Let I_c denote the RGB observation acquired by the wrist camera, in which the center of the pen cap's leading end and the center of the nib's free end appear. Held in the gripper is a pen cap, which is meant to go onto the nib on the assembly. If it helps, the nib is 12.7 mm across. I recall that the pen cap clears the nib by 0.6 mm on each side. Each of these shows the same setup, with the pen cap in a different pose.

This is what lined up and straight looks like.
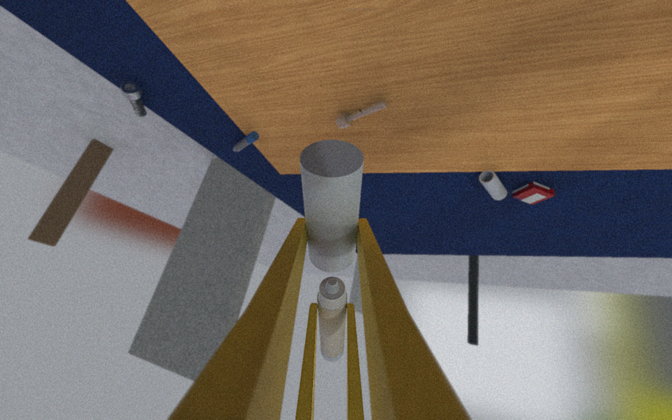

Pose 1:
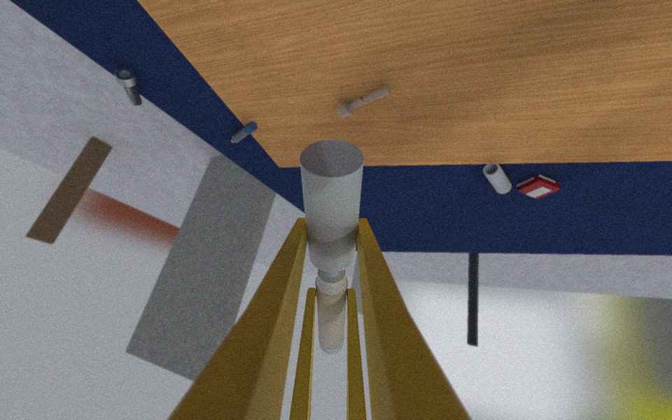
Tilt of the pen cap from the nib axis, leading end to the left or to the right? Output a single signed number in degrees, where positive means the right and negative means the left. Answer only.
0
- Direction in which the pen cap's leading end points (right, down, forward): [-0.01, 0.71, 0.71]

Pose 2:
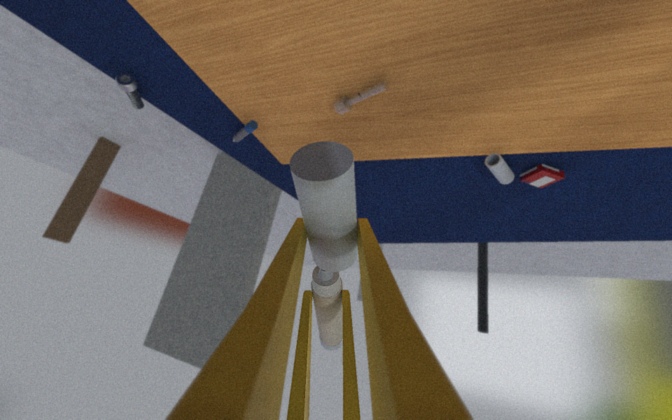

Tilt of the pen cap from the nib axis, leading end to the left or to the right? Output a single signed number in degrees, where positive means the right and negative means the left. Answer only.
3
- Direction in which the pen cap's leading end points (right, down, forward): [0.08, 0.68, 0.73]

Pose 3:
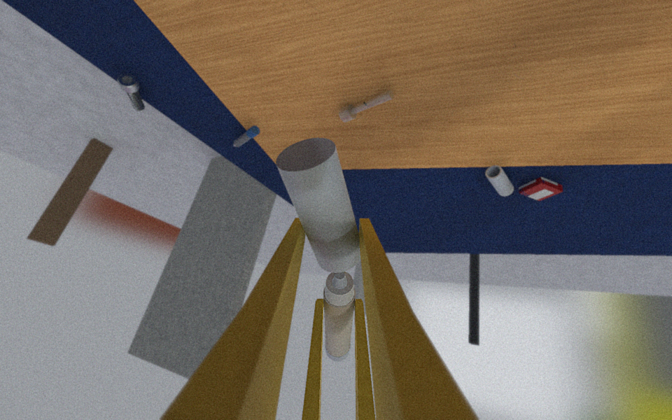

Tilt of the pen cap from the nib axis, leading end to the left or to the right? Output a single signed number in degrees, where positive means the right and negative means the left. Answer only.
14
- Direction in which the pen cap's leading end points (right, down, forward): [0.22, 0.75, 0.63]

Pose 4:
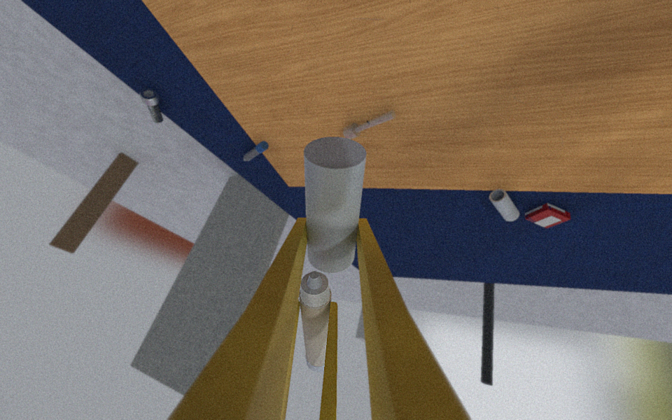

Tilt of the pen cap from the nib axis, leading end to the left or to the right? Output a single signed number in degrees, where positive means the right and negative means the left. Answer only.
-1
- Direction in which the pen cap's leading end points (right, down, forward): [-0.04, 0.76, 0.65]

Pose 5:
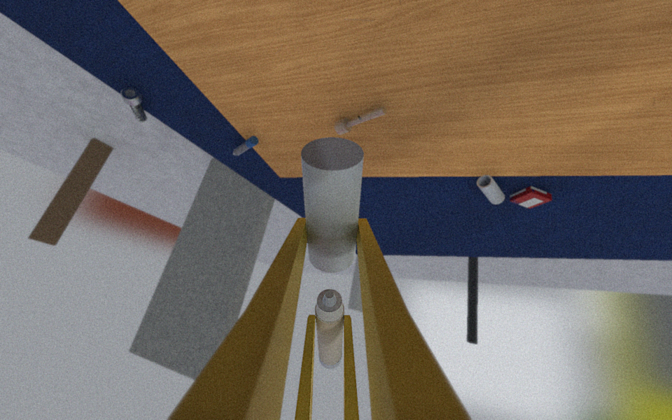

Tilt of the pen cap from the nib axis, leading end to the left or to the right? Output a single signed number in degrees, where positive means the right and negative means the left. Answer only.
0
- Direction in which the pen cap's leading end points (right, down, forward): [-0.02, 0.75, 0.66]

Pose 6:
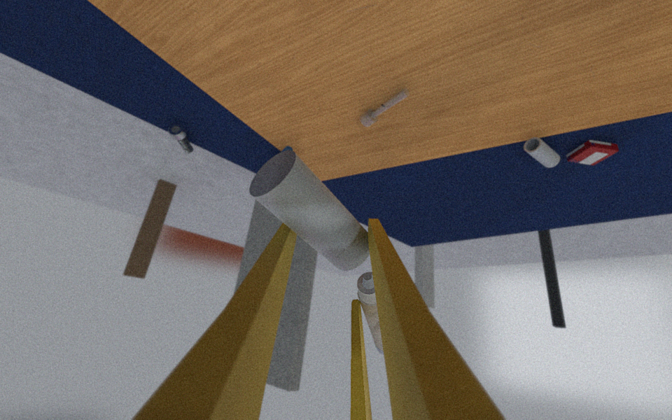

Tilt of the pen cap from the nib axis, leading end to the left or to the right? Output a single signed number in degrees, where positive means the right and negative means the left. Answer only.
20
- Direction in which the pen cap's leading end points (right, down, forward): [0.55, 0.59, 0.59]

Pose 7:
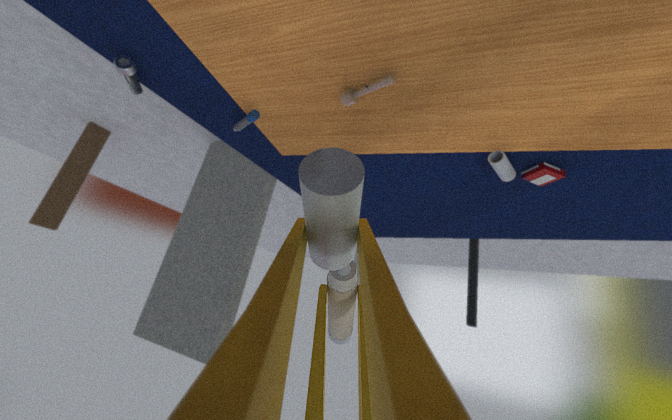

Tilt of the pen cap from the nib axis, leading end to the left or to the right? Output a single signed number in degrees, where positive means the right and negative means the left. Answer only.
0
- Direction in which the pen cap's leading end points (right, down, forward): [-0.01, 0.59, 0.80]
